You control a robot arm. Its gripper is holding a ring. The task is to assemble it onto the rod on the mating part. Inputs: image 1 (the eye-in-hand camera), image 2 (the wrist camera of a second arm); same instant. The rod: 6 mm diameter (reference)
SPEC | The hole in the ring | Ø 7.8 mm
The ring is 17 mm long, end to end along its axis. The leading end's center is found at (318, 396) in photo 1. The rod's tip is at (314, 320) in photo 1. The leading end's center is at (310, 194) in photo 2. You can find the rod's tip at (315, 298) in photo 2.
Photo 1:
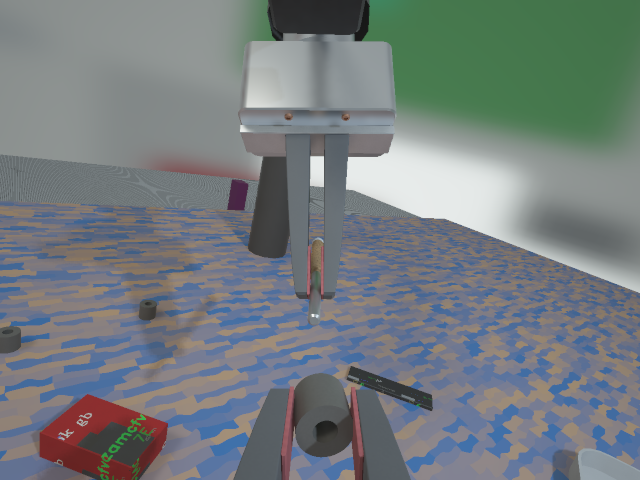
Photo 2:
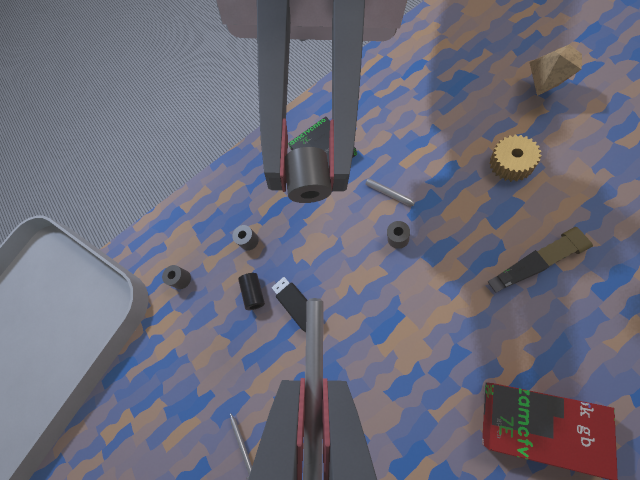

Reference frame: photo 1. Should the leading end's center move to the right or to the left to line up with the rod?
left
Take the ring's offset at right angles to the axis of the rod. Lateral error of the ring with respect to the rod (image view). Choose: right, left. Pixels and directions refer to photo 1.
Right
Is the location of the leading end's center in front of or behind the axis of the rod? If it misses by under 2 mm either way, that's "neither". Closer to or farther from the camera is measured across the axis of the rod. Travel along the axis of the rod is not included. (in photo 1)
behind
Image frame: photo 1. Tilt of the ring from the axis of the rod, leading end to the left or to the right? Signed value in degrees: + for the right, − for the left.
-7.5
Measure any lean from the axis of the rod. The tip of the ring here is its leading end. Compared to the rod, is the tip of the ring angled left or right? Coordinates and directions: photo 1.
Left.
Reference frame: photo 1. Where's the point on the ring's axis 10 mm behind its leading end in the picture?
(322, 415)
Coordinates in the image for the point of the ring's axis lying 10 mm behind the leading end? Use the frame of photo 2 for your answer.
(307, 172)
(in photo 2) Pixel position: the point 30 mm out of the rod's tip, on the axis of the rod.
(316, 220)
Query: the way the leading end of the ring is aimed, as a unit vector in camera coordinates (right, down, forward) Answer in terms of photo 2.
[0.12, 0.96, -0.27]
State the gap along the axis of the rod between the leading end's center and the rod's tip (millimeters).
43.7 mm
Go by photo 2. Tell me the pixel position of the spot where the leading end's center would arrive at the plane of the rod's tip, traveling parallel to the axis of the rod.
(307, 301)
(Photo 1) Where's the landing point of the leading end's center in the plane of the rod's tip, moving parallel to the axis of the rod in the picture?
(319, 335)
